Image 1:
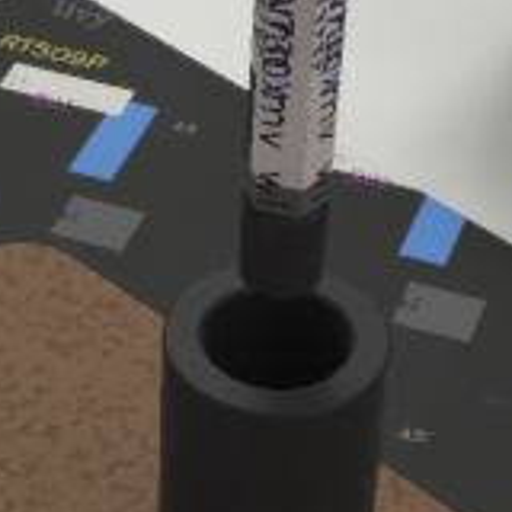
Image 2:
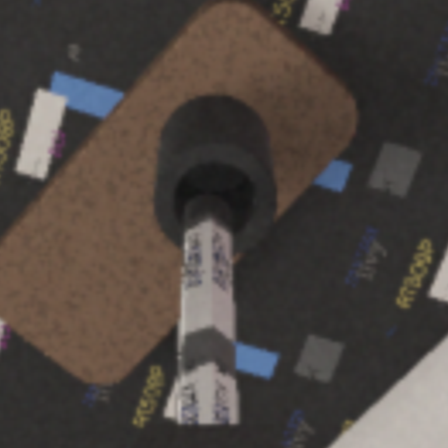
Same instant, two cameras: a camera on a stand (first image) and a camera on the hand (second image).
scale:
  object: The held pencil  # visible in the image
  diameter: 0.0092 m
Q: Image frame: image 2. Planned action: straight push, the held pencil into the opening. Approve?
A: Yes. It's lined up and straight, so push it straight in.
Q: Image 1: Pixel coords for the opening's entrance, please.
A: (276, 335)
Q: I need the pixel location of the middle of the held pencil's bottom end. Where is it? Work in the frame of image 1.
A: (280, 276)
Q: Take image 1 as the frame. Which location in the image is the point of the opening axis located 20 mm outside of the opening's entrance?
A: (285, 191)
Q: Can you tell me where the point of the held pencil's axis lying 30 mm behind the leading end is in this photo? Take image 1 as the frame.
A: (297, 46)
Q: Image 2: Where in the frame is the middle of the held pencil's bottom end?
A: (207, 214)
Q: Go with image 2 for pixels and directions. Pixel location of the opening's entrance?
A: (215, 202)
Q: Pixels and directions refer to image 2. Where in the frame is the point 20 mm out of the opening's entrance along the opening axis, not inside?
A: (215, 238)
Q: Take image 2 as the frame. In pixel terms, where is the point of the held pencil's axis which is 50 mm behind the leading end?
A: (206, 319)
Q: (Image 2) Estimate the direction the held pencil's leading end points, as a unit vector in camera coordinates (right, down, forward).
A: [0.00, -0.45, 0.89]
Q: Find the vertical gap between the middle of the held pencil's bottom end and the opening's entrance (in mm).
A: 7.0 mm
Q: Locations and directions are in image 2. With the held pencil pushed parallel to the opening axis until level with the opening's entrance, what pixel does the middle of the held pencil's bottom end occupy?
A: (207, 202)
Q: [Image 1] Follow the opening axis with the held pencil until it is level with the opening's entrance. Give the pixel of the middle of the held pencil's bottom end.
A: (277, 325)
